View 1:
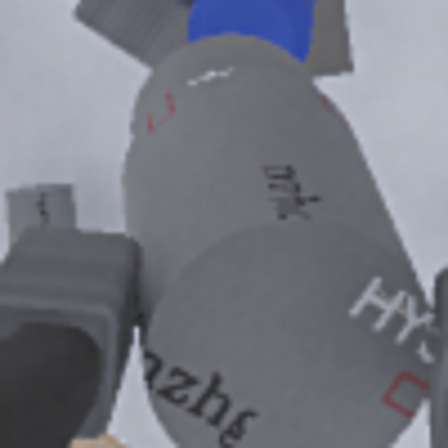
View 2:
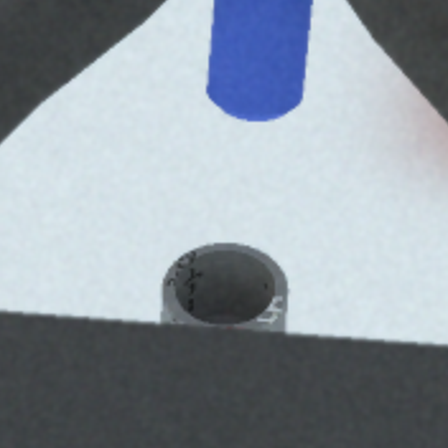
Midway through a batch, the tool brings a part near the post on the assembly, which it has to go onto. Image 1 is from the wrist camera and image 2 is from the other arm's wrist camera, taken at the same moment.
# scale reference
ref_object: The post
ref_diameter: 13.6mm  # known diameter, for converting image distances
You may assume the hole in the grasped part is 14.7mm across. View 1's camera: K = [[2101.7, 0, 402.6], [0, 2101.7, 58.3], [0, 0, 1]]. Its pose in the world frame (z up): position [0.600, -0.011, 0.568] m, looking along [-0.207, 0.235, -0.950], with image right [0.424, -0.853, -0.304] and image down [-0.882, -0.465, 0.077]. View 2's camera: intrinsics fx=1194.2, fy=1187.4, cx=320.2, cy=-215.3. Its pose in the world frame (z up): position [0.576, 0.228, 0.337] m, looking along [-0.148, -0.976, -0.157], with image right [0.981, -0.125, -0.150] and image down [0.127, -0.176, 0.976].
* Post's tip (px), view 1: (248, 37)
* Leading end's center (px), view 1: (228, 126)
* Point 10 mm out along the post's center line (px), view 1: (243, 59)
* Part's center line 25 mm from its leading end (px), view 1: (255, 224)
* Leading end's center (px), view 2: (225, 286)
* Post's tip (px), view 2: (253, 104)
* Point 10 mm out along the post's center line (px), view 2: (247, 169)
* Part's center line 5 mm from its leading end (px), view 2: (224, 312)
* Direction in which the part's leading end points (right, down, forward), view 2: [0.06, -0.93, -0.36]
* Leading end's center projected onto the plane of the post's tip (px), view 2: (242, 101)
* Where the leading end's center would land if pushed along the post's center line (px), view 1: (245, 53)
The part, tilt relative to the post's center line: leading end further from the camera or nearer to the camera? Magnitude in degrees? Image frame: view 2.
9° nearer
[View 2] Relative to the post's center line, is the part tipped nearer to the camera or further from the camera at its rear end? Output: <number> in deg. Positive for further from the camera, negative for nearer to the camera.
9
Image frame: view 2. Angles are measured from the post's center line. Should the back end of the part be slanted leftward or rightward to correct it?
It should be slanted leftward.
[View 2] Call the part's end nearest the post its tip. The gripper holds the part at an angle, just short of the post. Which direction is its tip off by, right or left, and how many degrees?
Left, 2 degrees
